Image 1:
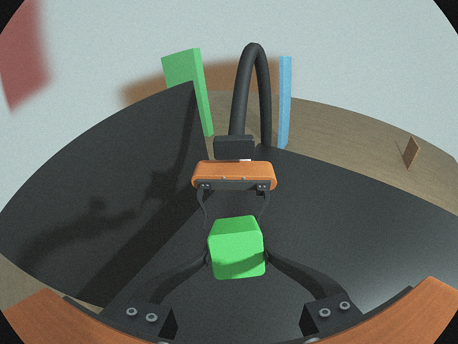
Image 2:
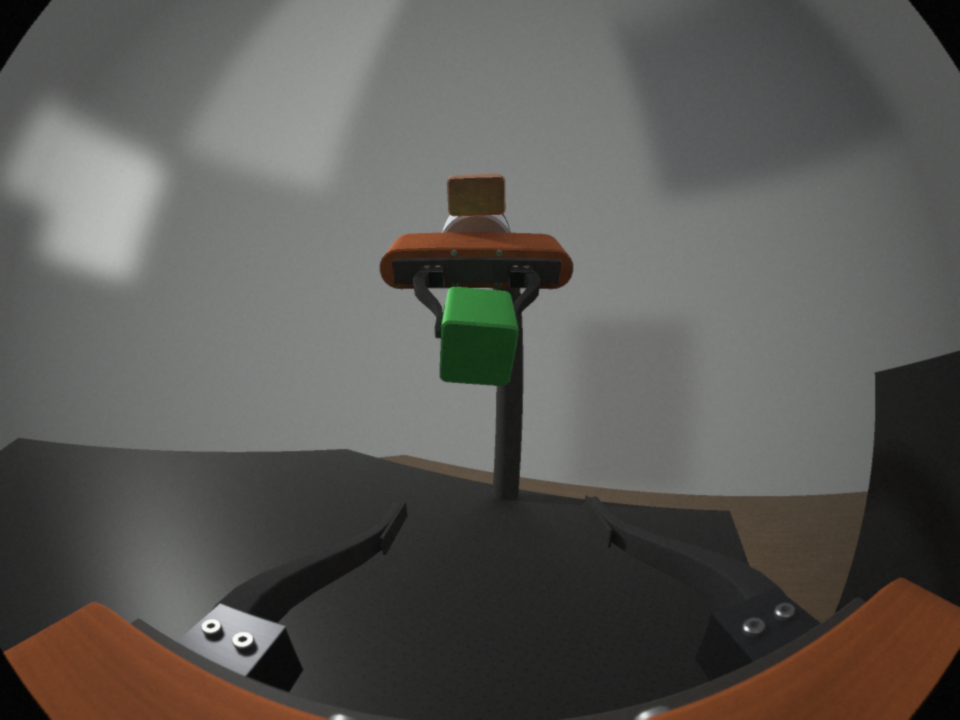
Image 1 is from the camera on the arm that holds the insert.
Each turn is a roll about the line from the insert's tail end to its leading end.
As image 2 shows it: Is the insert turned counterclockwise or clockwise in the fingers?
clockwise
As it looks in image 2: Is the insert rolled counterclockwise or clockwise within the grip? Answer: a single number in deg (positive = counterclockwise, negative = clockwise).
-5
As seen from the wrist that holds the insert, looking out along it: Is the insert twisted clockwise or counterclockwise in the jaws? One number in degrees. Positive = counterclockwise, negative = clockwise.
+5
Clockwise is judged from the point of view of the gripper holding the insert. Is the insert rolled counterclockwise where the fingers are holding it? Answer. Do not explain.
yes
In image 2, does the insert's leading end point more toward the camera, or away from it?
toward
